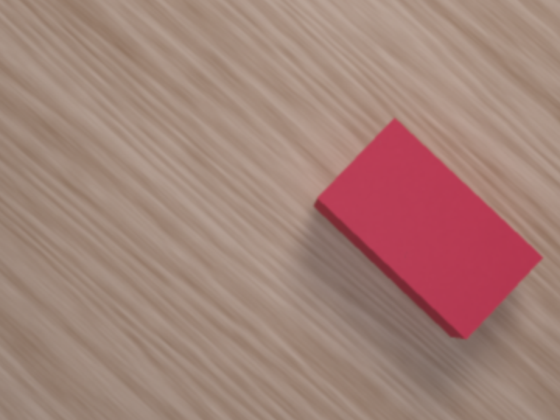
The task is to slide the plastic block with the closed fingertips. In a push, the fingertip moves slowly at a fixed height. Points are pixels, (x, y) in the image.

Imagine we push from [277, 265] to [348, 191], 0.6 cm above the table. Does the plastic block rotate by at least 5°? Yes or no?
Yes
